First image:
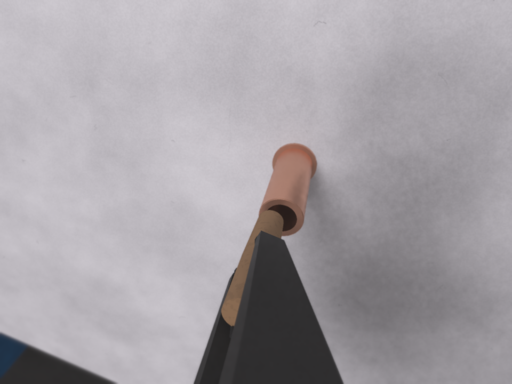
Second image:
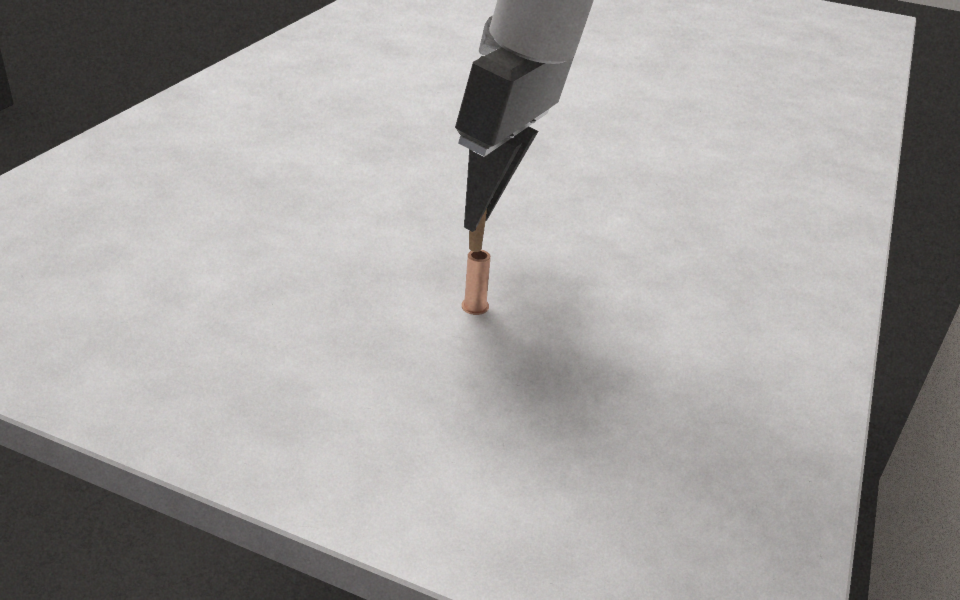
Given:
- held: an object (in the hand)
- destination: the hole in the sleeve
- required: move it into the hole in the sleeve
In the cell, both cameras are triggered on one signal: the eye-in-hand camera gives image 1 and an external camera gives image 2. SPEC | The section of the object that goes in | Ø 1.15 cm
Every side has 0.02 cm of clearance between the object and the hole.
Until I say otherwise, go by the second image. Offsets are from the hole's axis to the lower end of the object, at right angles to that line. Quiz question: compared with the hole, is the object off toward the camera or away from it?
Away from it

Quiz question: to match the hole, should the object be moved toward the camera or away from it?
Toward it

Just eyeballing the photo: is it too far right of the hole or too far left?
It's too far left.

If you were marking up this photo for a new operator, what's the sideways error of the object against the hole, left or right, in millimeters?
Left, 3.2 mm
